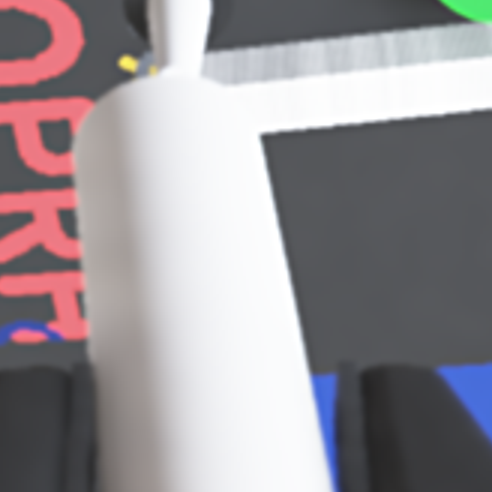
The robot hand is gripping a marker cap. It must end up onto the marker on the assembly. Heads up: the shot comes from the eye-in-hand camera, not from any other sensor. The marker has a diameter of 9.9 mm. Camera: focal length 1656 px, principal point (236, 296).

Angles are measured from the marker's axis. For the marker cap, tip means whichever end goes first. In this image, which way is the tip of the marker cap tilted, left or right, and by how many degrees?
Left, 6 degrees
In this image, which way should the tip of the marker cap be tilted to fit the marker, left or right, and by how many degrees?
Right, 6 degrees
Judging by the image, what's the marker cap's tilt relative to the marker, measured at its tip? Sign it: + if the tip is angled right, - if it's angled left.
-6°
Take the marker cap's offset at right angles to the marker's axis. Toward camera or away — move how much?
1.1 mm away from the camera.
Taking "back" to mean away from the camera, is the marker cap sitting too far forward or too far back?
too far forward
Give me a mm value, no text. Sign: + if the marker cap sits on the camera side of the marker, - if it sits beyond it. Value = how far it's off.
1.1
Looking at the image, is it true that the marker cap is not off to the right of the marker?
Yes
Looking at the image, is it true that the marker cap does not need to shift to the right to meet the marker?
No
